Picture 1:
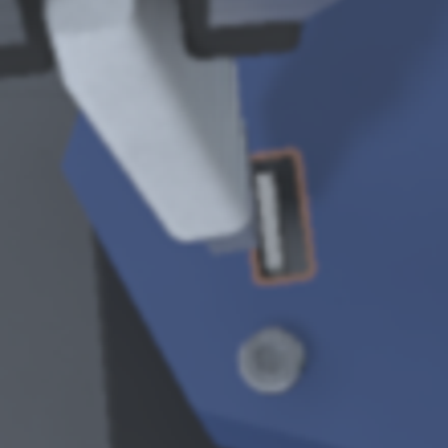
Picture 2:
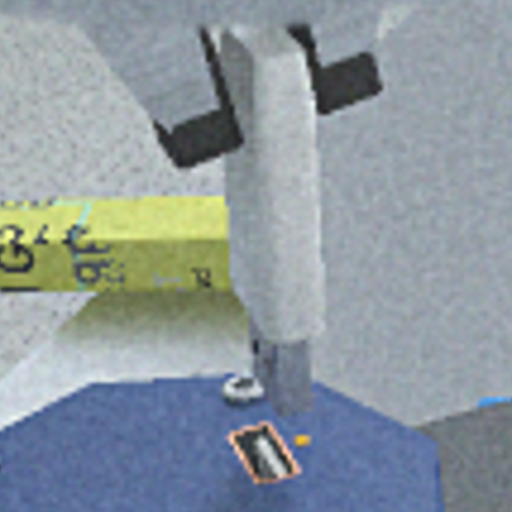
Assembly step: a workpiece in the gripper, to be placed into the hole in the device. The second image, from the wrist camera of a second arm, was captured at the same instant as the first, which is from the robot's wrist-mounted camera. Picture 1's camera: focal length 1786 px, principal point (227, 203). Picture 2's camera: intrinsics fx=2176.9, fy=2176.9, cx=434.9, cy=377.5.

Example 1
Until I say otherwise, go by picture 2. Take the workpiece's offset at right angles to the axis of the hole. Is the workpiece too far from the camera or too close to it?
Too far from the camera, by 0.7 mm.
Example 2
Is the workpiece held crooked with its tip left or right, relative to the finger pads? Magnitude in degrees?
Left, 13 degrees
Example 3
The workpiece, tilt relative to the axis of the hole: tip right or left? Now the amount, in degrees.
Left, 5 degrees
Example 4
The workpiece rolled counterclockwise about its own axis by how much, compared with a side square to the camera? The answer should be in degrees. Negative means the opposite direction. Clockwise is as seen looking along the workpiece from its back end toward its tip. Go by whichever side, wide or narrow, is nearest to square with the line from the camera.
+16
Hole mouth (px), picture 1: (277, 216)
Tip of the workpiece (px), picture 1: (230, 191)
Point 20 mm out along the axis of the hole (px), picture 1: (253, 140)
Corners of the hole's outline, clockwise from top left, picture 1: (245, 161), (294, 153), (310, 273), (259, 280)
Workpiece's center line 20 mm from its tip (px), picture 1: (181, 105)
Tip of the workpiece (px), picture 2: (281, 392)
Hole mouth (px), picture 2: (263, 453)
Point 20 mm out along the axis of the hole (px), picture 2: (242, 319)
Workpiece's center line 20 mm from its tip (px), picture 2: (274, 253)
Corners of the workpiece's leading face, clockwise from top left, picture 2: (250, 373), (283, 366), (313, 411), (279, 419)
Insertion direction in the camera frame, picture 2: [0.09, 0.85, 0.52]
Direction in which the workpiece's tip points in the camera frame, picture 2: [0.01, 0.85, 0.52]
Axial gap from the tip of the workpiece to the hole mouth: 8.3 mm
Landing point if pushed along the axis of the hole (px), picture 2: (289, 446)
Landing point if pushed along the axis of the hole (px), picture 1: (241, 220)
